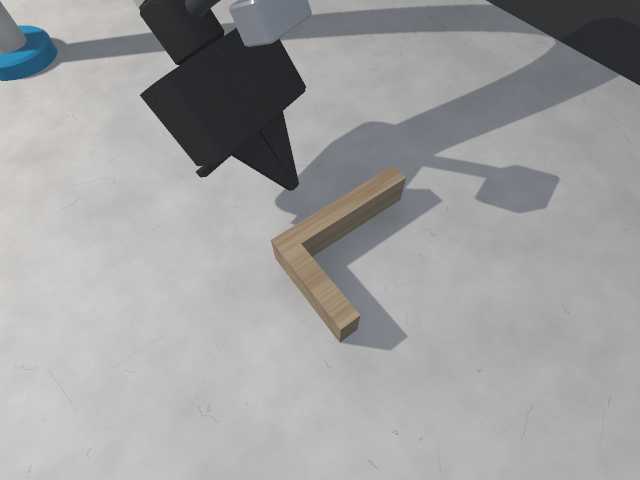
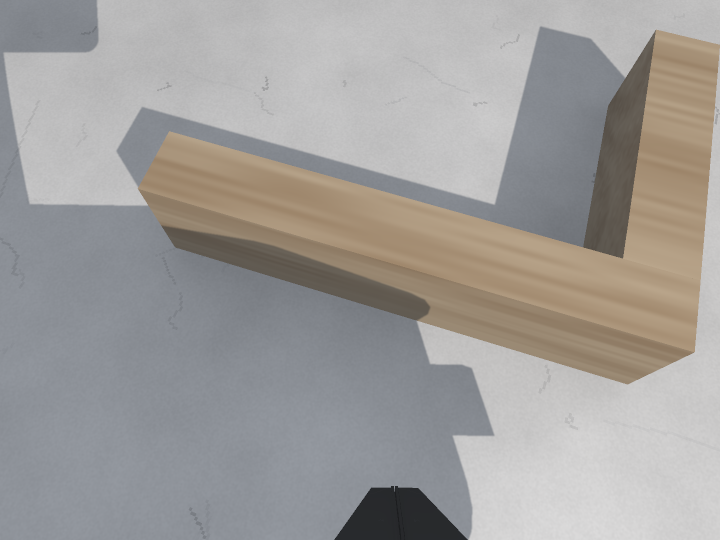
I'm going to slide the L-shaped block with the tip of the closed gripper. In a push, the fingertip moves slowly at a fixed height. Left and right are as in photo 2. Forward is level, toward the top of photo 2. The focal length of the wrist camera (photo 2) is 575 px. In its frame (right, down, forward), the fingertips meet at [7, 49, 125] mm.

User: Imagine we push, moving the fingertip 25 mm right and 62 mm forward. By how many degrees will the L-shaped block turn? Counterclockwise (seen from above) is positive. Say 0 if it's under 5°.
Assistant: 0

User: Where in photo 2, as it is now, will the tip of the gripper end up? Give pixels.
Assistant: [484, 241]

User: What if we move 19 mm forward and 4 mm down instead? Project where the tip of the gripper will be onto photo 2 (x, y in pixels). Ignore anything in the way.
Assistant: [391, 411]
